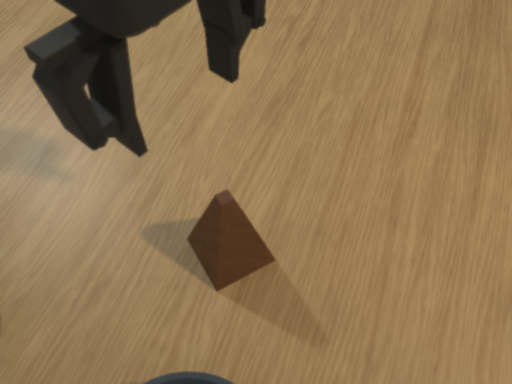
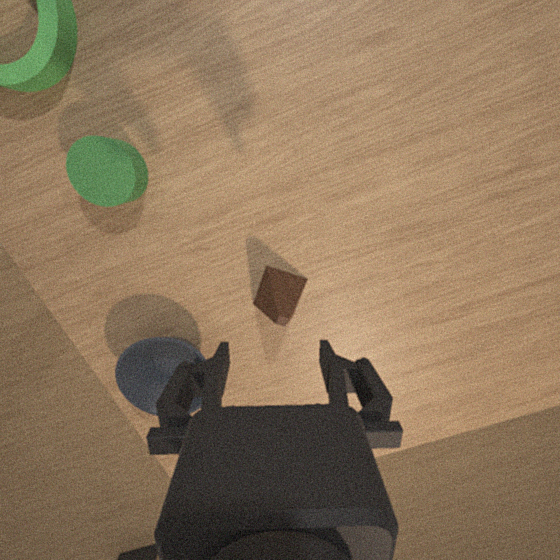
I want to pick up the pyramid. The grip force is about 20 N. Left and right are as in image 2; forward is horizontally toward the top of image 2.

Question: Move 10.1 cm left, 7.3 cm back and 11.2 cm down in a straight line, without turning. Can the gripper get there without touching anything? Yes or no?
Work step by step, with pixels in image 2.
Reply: Path of the gripper's tip: [274, 351] to [177, 351]
Height above the table: 13.5 cm to 2.4 cm
After 15.8 cm, a finger hits the bowl at [207, 362].
Answer: No
